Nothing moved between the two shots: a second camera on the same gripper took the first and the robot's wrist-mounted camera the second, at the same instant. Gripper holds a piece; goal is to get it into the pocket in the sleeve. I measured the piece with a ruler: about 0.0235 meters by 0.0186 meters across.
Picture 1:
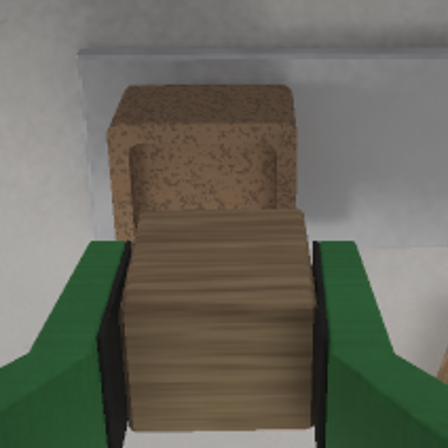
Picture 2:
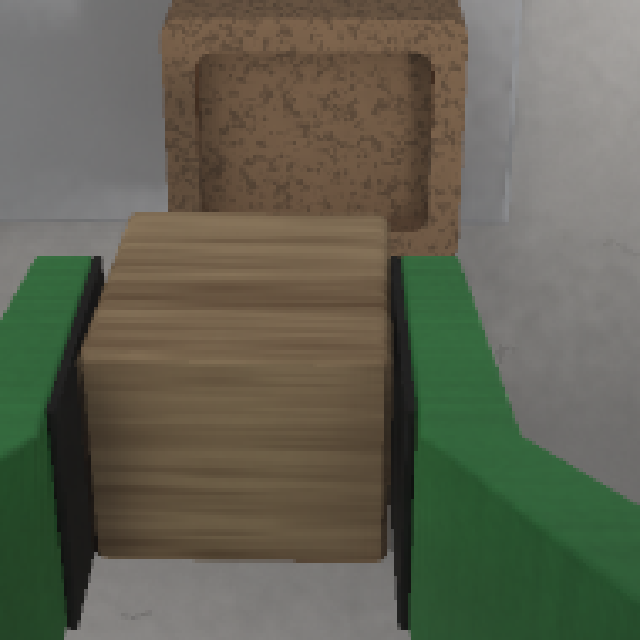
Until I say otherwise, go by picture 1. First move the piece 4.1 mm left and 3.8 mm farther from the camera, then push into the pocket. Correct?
Yes. It's already straight, so go ahead.
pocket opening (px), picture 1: [204, 199]
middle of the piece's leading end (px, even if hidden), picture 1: [223, 265]
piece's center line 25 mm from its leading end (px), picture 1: [220, 355]
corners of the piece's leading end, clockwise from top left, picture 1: [143, 212], [299, 210], [297, 316], [151, 318]
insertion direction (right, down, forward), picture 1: [-0.01, -0.50, 0.87]
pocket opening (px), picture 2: [314, 145]
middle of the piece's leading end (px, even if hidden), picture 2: [260, 304]
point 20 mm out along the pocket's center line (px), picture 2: [311, 213]
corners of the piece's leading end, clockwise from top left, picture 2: [135, 215], [382, 218], [378, 388], [145, 384]
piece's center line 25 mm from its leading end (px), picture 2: [240, 439]
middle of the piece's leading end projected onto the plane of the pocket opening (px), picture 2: [273, 173]
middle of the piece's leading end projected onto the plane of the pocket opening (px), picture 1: [229, 182]
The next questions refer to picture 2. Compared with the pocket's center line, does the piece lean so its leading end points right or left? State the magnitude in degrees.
right, 1°
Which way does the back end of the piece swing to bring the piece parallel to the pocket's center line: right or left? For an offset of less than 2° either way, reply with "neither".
neither
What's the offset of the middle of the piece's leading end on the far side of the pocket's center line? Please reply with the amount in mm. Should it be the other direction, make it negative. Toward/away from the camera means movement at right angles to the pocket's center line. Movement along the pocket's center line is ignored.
3.7
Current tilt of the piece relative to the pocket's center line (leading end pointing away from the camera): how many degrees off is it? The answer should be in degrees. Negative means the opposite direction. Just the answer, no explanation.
1
